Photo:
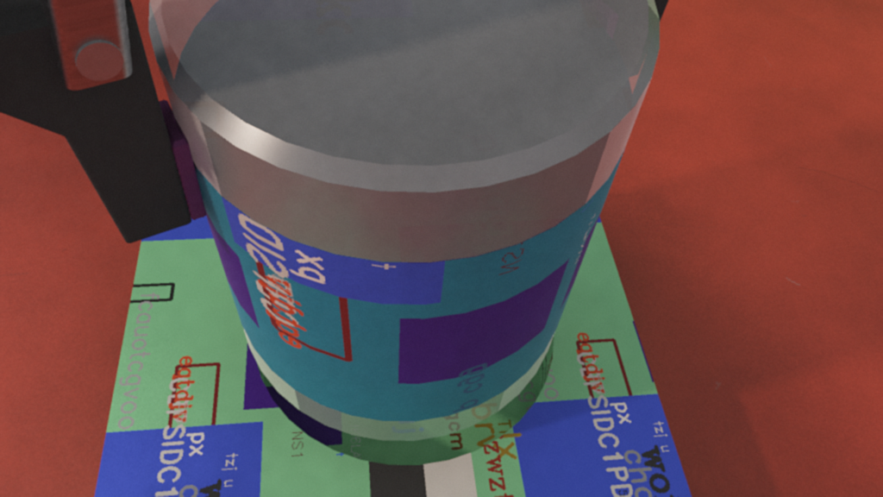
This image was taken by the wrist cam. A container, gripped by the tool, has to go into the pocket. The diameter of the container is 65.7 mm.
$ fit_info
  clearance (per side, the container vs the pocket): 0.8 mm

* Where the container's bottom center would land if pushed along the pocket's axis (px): [399, 327]
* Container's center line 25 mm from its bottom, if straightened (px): [404, 215]
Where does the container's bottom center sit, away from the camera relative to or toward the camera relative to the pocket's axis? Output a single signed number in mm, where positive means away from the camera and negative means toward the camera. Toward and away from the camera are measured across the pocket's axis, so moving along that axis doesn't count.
-1.1
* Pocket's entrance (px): [405, 324]
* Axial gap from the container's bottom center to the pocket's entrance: 12.4 mm
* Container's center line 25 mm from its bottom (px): [403, 225]
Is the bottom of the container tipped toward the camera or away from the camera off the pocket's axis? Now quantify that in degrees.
6 degrees away
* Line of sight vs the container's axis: 31 degrees
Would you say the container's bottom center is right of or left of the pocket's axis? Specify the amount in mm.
1.3 mm left
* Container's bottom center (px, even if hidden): [401, 295]
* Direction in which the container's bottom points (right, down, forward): [-0.06, 0.57, 0.82]
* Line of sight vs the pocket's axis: 34 degrees
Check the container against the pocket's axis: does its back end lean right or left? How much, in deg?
0 degrees
